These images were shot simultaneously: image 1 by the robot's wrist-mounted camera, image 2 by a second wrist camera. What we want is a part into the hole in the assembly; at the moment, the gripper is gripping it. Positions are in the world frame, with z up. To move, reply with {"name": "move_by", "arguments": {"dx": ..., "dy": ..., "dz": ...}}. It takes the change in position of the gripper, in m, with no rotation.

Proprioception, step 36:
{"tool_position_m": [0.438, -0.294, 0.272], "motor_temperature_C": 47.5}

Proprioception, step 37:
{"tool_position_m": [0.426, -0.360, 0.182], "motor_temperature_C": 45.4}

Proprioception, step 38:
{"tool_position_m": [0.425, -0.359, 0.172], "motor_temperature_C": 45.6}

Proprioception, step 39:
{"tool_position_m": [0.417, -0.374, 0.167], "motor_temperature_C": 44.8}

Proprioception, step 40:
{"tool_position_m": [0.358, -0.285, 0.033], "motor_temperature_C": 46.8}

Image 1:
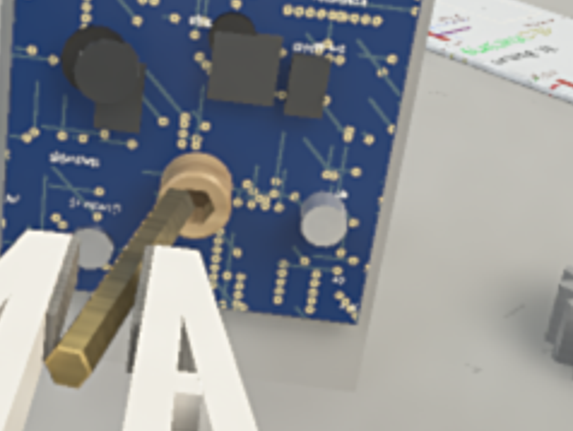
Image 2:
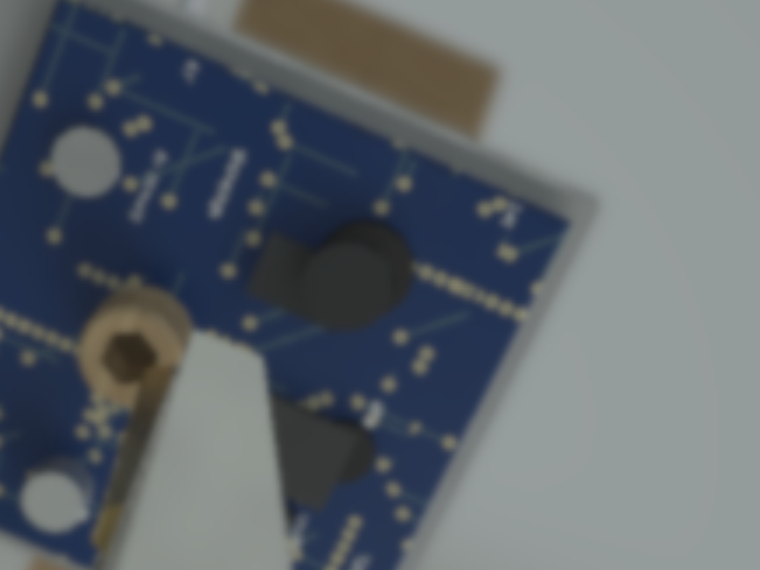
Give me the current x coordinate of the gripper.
0.358
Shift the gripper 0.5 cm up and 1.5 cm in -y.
{"name": "move_by", "arguments": {"dx": 0.000, "dy": -0.015, "dz": 0.005}}
